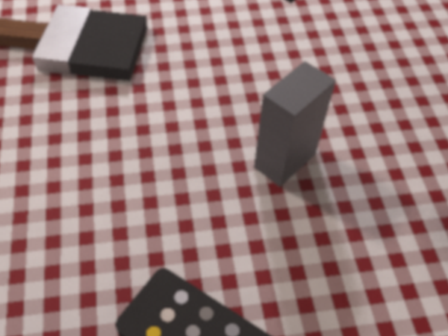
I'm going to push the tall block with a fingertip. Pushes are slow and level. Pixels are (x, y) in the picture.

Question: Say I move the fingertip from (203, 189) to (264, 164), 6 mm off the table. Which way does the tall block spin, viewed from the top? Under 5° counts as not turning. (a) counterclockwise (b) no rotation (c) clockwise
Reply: b
